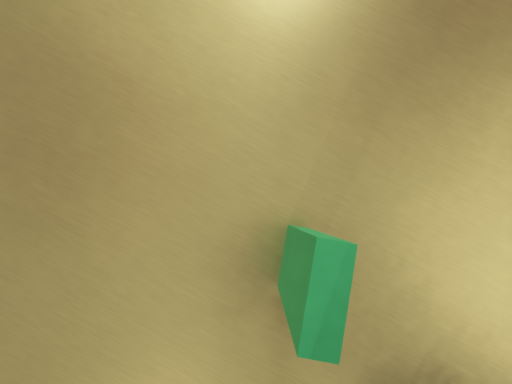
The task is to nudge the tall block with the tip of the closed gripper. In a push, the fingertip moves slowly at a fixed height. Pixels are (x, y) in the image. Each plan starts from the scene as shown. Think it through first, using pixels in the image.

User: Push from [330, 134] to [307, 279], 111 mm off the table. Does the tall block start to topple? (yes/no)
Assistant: Center of mass: [305, 271]
The push is 111 mm up, and the edge of the base is 26 mm past the center of mass.
Tipping takes table friction over about 0.2, and most tables have more.
Answer: yes

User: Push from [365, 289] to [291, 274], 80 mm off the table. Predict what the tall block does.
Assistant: Center of mass: [305, 271]
The push is 80 mm up, and the edge of the base is 9 mm past the center of mass.
Tipping takes table friction over about 0.1, and most tables have more.
Answer: It starts to tip over.
